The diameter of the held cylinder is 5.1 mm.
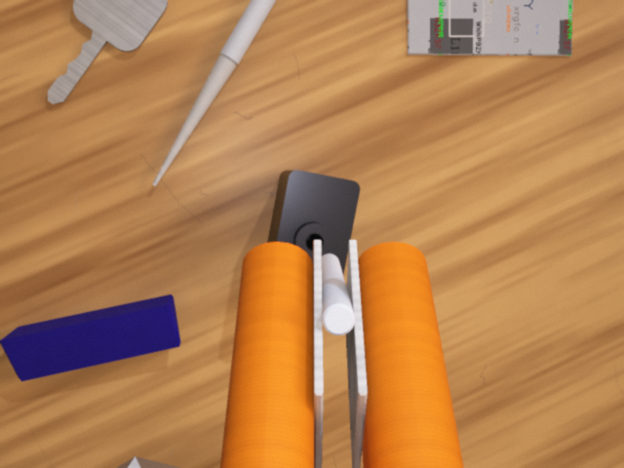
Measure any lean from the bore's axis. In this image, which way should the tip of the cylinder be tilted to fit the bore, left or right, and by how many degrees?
Left, 8 degrees
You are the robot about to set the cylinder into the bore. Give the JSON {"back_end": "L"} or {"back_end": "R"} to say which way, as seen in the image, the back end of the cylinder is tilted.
{"back_end": "L"}
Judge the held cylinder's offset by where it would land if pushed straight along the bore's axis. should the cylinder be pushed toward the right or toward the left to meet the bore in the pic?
toward the right
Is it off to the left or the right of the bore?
left
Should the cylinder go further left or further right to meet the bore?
right
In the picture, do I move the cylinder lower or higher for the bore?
Move it lower in the picture.
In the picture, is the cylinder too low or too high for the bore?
It's too high in the picture.
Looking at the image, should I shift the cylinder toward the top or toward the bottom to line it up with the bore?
Shift it toward the bottom of the image.
